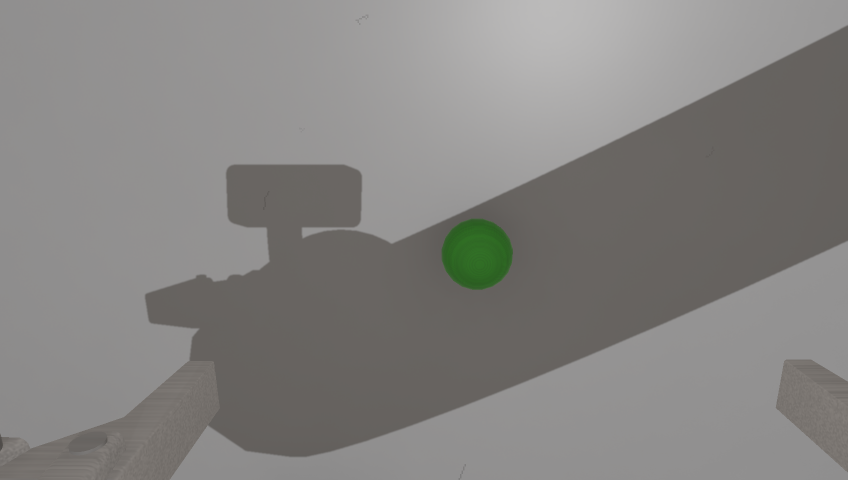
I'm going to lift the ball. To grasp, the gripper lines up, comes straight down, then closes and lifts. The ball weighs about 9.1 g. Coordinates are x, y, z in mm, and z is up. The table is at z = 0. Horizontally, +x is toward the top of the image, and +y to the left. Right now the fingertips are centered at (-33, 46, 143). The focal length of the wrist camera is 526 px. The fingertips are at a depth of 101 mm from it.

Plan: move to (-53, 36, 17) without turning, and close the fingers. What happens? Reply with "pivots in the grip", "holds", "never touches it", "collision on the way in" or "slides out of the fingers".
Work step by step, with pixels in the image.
Open fingertips: (358, 274) and (608, 273)
Their height above the table: 17 mm
Way in: clear.
The fingers overlap it by 13 mm from their tips.
Width at the pads: 28 mm
Once gripped, the pads press on it about 20° from head-on.
Weight: about 9.1 g
Center of mass: (476, 254), 8 mm horizontally from the middle of where it's gripped
The pads can hold that.
Answer: holds

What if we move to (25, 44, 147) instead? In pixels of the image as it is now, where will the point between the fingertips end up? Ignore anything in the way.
(523, 65)

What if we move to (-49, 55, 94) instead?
(442, 345)

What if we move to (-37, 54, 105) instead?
(445, 320)
